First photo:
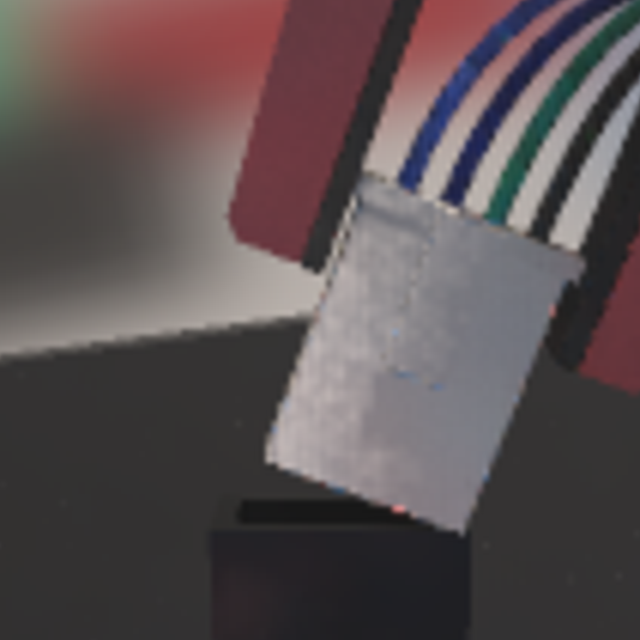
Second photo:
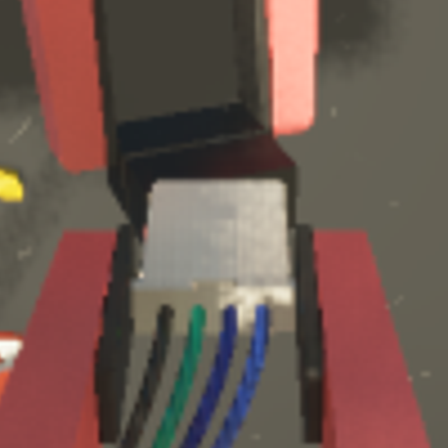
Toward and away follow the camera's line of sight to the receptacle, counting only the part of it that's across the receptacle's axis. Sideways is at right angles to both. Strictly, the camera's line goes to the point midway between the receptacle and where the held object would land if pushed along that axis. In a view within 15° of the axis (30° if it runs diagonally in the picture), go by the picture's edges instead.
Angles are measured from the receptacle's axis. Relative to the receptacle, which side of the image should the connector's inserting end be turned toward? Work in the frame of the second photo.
Left
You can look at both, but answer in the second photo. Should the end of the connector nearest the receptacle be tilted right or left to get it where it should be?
left
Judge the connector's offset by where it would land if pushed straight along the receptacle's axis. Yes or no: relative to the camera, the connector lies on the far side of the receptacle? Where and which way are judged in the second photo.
No
